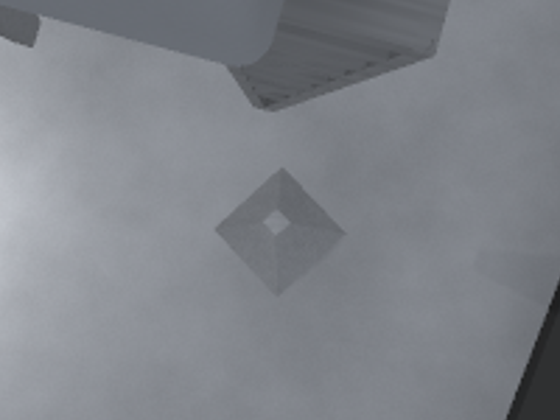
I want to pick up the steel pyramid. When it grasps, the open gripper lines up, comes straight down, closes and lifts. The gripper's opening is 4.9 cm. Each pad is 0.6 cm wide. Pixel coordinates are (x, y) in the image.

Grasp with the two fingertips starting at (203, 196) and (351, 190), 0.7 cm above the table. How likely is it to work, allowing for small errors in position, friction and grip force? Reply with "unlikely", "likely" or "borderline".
unlikely
